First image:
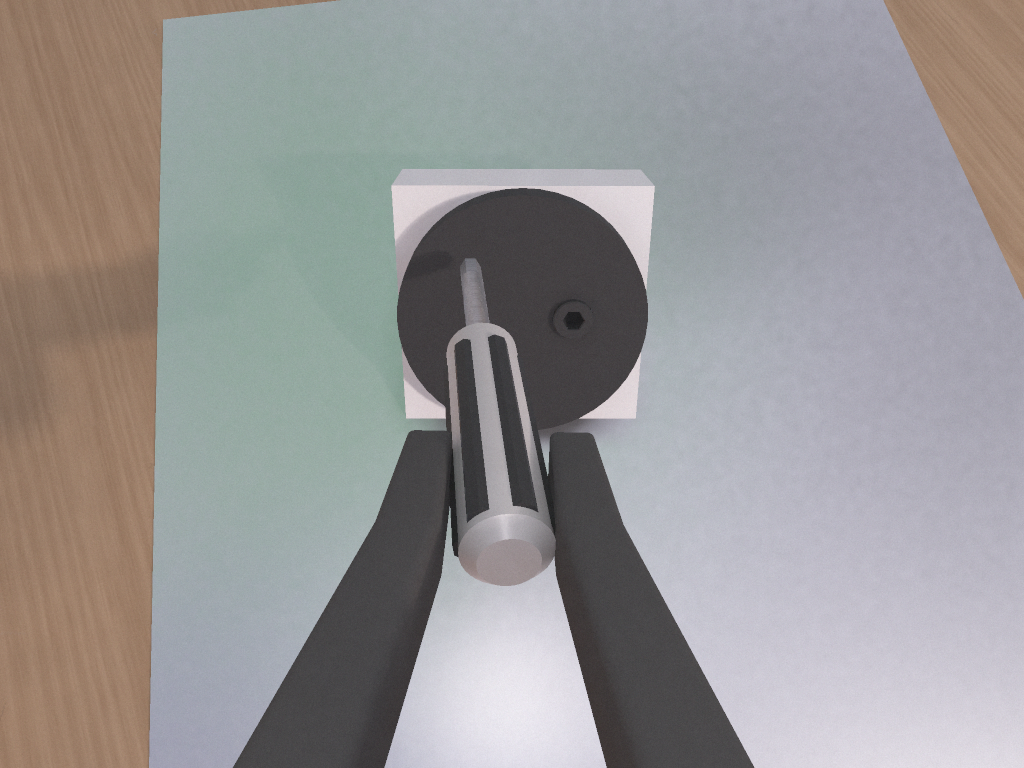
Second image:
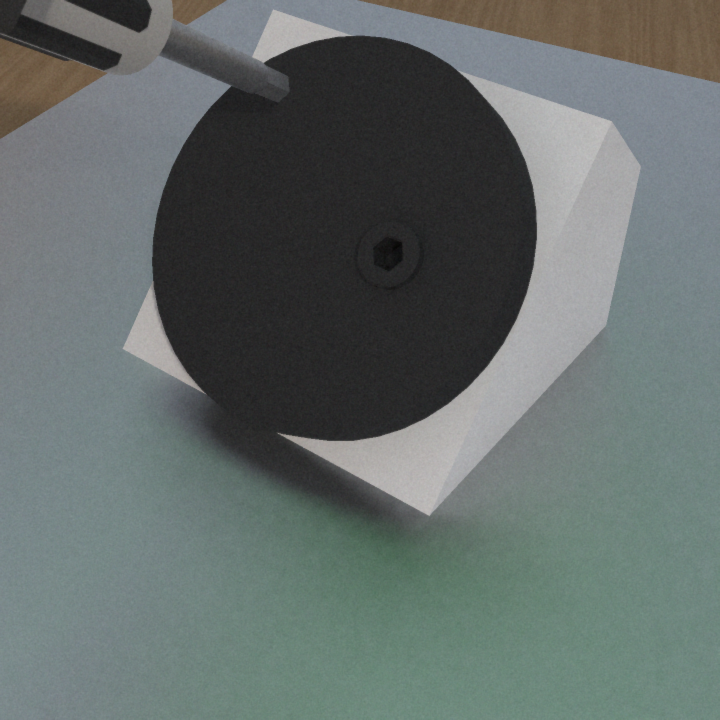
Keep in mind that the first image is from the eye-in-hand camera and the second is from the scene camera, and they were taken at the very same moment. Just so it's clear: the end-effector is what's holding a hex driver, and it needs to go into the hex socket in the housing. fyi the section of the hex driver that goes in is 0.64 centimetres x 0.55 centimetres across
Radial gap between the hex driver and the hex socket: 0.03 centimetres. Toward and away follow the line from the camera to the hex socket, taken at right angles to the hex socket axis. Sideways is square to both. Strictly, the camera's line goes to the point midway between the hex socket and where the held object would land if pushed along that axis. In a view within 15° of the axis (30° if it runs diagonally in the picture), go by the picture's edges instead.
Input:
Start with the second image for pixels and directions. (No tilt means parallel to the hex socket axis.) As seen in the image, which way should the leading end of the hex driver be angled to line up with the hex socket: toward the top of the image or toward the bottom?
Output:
bottom
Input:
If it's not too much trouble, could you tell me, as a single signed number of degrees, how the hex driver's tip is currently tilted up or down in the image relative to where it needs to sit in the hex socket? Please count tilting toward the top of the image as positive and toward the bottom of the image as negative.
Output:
+7°
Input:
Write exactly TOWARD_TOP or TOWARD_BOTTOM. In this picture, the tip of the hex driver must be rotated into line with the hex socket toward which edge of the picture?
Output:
TOWARD_BOTTOM
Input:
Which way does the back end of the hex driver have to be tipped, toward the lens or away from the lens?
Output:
Away from the lens
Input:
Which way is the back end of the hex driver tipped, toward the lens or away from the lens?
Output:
Toward the lens
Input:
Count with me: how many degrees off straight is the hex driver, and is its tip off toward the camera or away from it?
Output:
7 degrees, away from the camera.
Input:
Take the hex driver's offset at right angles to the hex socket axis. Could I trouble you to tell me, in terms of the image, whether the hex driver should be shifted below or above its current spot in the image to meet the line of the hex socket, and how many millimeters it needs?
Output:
Below, 15.1 mm
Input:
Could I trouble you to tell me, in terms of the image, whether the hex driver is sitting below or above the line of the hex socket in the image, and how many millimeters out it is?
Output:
Above, 15.1 mm
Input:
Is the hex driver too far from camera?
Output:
Yes
